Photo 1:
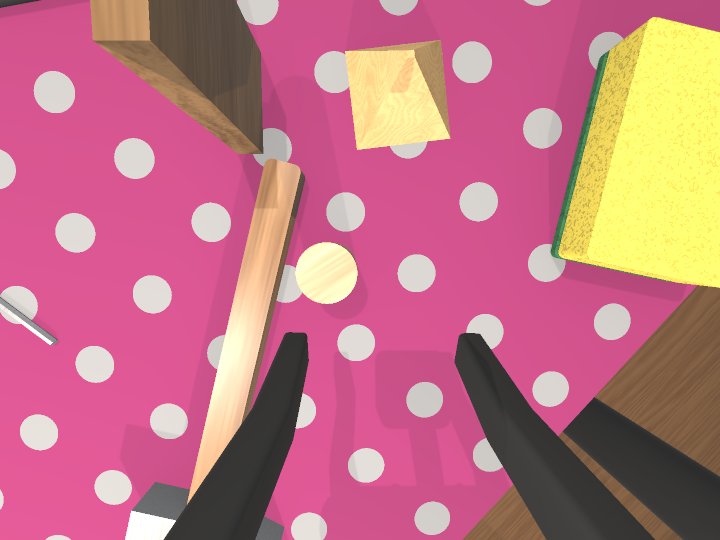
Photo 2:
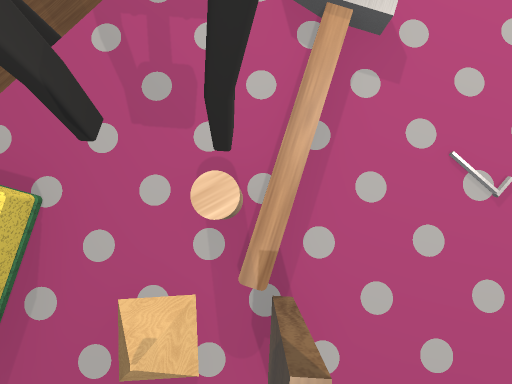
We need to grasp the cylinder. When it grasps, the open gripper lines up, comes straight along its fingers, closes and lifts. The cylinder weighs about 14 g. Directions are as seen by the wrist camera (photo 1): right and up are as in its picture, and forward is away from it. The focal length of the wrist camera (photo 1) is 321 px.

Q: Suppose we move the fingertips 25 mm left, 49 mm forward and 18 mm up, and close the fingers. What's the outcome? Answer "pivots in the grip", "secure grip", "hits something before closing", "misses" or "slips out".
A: secure grip

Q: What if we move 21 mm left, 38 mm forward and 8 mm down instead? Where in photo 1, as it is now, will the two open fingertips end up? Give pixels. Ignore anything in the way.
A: (274, 346) and (384, 346)

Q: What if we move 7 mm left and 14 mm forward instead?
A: (294, 339) and (425, 340)
